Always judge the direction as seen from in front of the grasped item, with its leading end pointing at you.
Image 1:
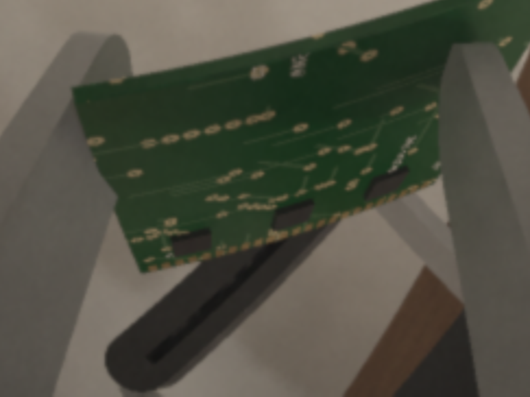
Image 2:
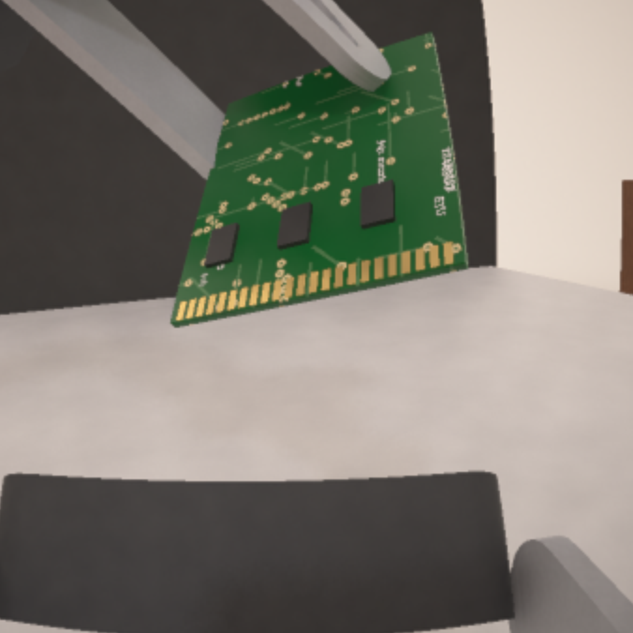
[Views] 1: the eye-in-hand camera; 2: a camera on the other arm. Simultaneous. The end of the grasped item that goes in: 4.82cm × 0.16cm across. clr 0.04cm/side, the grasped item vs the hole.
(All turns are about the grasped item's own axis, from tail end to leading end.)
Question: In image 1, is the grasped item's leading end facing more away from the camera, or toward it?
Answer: away
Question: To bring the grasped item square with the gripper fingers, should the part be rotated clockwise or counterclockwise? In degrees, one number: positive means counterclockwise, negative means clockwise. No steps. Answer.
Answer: +23
